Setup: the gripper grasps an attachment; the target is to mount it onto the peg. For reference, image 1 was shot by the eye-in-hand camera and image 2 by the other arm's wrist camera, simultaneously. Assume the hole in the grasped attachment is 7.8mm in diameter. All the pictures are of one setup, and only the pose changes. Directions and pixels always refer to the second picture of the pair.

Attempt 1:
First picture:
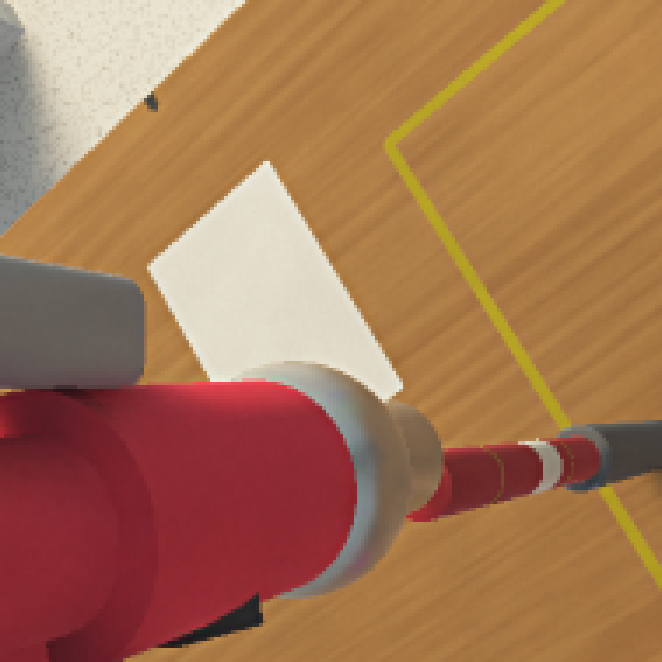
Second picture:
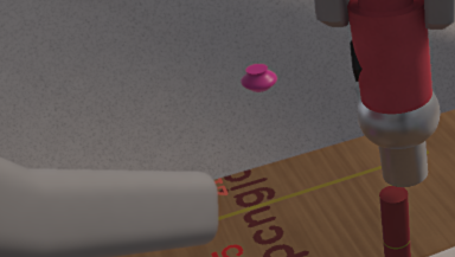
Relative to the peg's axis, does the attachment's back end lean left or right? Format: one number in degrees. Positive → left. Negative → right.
3
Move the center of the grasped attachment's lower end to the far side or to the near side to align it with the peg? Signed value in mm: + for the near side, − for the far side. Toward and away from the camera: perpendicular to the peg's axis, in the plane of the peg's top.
-0.5
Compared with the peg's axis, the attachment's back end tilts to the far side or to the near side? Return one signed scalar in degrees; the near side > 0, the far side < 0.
0
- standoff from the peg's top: 6.7 mm

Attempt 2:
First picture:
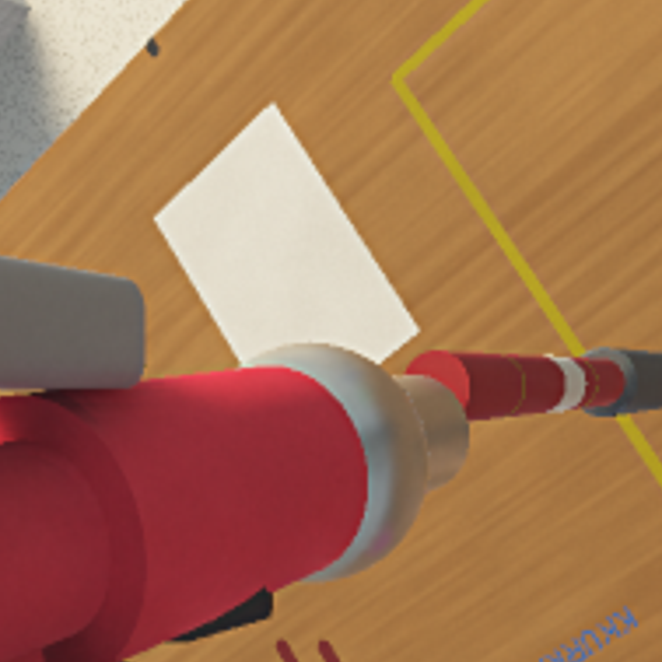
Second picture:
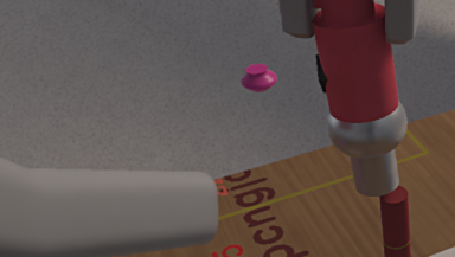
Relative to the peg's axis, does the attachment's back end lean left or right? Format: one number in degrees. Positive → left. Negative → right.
4
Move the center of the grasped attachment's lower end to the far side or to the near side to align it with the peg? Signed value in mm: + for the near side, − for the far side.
2.0
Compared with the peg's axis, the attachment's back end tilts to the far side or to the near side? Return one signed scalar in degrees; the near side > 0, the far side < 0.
-3
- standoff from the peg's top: 2.1 mm

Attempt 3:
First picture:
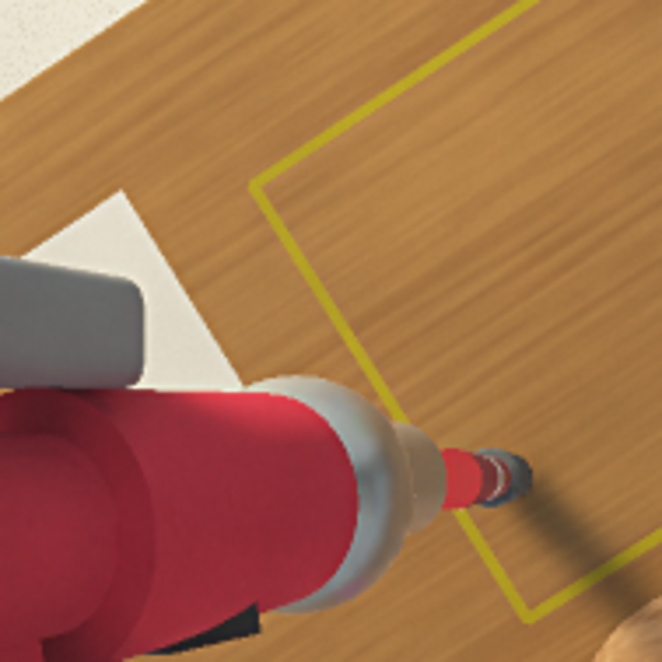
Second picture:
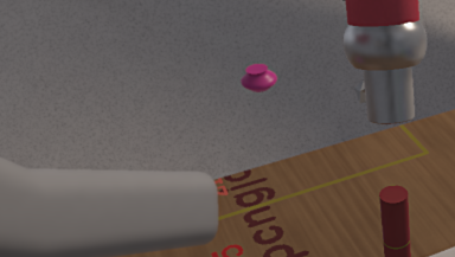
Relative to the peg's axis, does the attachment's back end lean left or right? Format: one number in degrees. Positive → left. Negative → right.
1
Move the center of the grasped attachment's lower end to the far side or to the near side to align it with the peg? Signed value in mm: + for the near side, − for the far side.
3.2
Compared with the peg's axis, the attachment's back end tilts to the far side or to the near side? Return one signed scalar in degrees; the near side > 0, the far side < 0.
-17
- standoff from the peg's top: 21.5 mm

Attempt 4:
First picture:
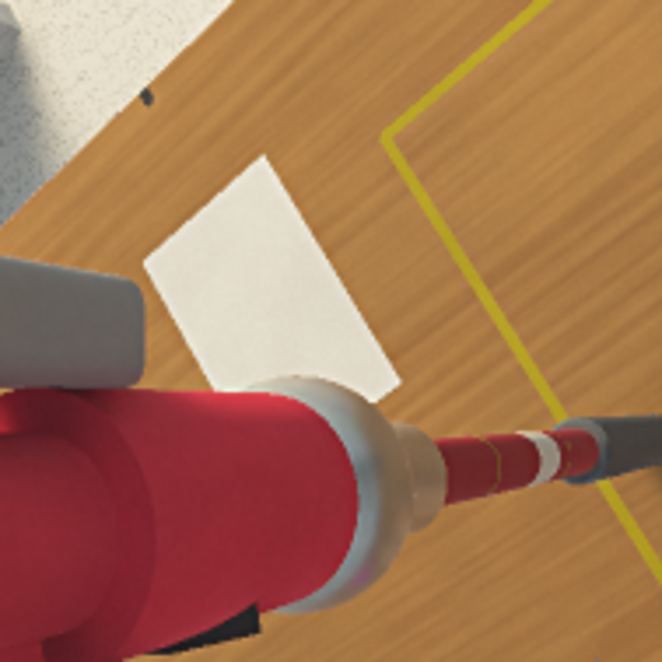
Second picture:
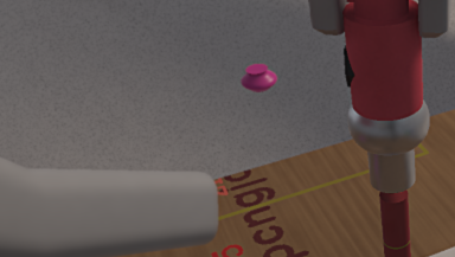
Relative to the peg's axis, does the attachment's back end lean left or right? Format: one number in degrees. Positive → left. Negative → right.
0
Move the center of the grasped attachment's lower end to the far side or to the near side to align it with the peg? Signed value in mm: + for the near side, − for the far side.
0.0
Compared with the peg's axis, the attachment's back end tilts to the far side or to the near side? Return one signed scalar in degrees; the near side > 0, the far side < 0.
0
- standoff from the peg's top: 4.6 mm

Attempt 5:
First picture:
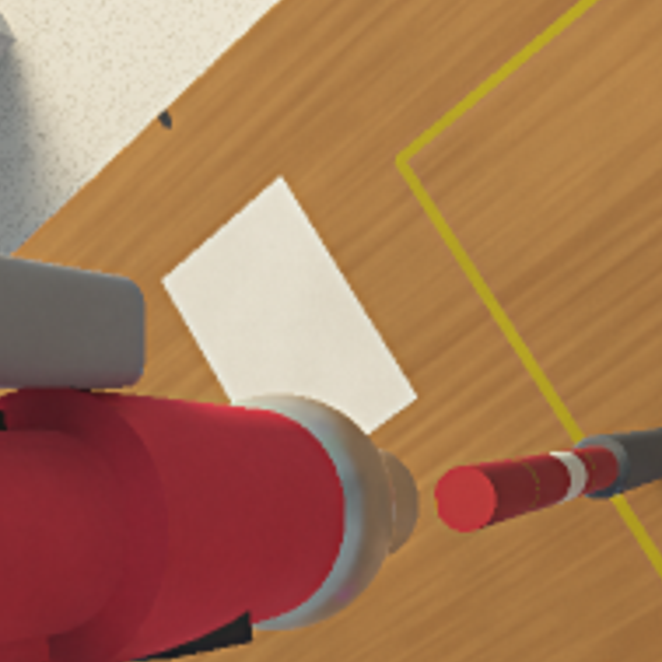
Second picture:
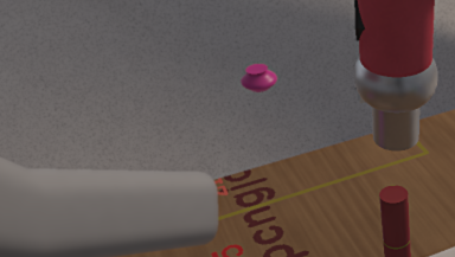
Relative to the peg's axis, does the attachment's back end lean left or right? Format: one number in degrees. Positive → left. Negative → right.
-3
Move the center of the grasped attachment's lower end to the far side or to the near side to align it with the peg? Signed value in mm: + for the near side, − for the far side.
4.9
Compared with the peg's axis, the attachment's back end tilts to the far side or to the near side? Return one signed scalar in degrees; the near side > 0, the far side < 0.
4
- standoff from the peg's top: 14.6 mm

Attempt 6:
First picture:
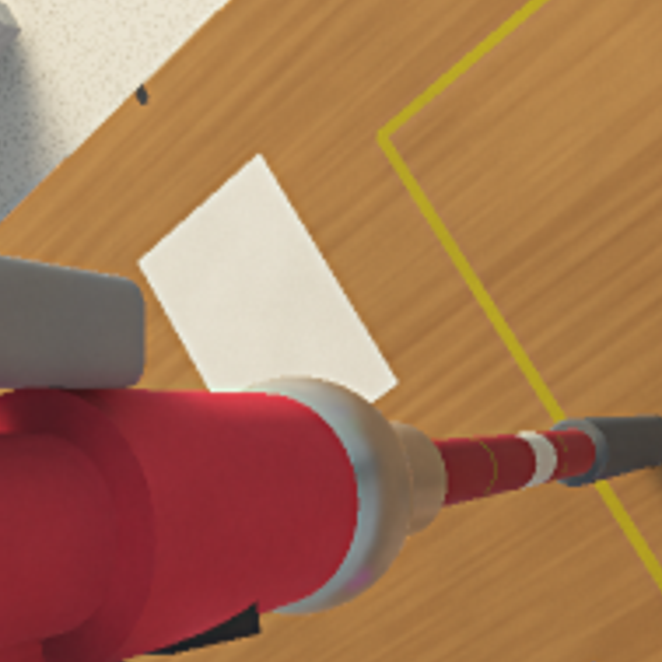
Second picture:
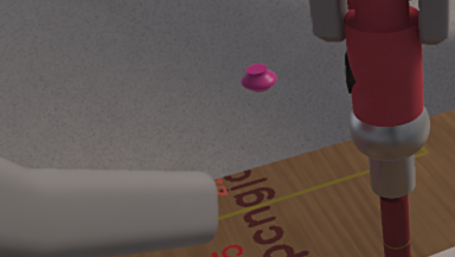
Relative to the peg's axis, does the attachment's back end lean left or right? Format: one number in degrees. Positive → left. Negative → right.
0
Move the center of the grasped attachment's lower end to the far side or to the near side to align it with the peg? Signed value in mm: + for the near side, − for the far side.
0.0
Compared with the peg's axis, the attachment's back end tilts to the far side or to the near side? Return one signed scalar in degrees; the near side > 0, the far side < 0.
0
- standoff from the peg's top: 3.0 mm
